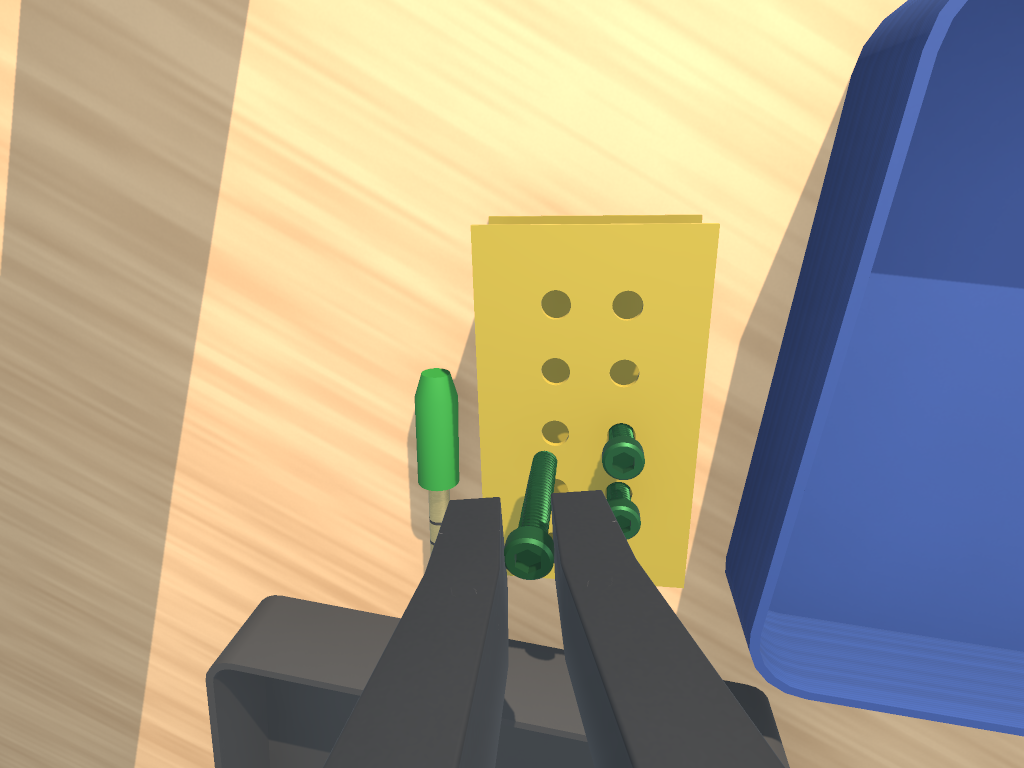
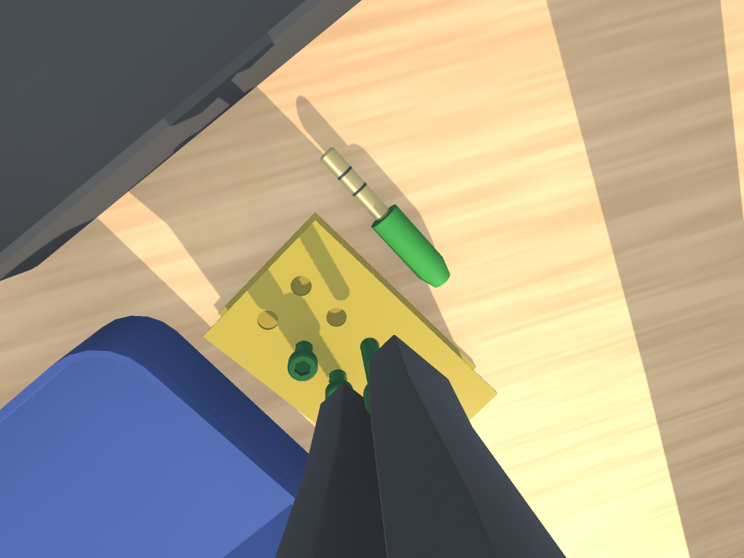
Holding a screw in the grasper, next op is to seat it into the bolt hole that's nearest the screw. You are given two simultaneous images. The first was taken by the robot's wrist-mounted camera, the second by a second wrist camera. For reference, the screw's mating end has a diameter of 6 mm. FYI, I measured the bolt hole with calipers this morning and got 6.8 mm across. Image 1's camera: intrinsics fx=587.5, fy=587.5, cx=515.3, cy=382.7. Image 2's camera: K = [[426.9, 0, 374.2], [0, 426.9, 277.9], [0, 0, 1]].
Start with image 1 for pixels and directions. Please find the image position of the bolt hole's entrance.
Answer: (555, 433)

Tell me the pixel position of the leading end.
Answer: (545, 461)

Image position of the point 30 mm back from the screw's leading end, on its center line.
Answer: (531, 541)

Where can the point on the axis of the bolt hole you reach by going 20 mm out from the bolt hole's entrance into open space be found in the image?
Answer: (548, 473)

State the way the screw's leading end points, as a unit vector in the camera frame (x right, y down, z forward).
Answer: [0.13, -0.38, 0.92]

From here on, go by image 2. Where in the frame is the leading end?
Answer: (369, 345)

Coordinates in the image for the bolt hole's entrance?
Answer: (369, 346)

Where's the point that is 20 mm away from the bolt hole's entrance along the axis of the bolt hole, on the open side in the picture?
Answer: (378, 373)

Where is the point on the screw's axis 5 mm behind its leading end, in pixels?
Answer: (370, 351)

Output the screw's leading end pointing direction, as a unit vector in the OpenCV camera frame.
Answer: [-0.11, -0.23, 0.97]

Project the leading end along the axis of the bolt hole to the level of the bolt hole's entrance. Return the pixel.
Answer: (366, 336)

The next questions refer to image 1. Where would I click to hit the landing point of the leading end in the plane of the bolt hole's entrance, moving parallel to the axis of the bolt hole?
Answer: (547, 446)

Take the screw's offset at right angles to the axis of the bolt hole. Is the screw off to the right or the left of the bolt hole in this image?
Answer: The left

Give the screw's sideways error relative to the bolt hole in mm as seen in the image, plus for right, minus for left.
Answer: -1 mm

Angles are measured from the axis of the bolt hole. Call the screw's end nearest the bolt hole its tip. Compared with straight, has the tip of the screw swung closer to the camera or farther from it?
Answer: closer

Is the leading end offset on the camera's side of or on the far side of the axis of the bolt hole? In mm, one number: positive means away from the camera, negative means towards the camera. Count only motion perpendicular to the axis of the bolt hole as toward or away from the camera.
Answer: 4

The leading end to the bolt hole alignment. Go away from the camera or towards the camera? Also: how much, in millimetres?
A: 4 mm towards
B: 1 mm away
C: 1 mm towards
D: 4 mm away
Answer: A

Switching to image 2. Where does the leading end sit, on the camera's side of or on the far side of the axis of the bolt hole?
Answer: camera's side
